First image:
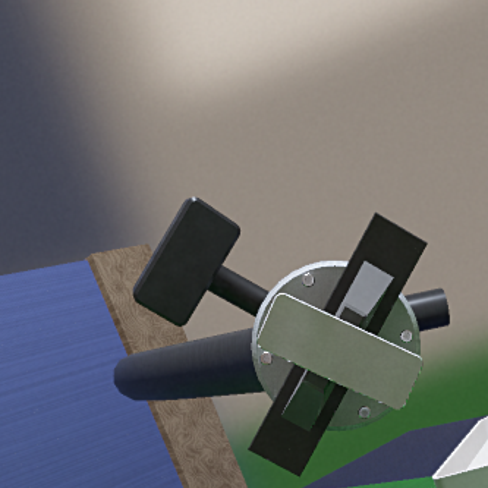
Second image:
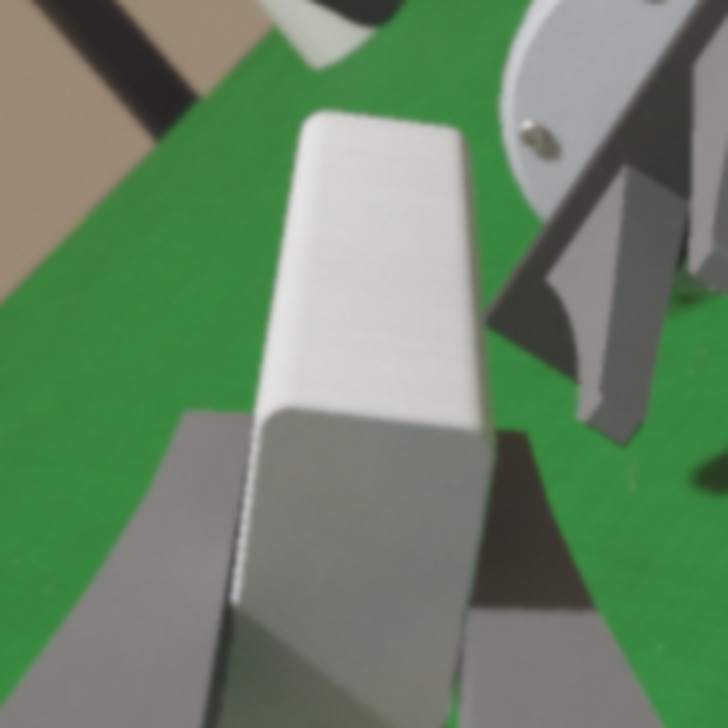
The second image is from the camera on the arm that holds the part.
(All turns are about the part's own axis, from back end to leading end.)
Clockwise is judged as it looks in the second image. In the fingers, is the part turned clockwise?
Yes

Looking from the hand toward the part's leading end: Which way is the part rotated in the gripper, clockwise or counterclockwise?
Clockwise

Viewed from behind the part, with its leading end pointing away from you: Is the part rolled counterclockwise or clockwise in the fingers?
Clockwise
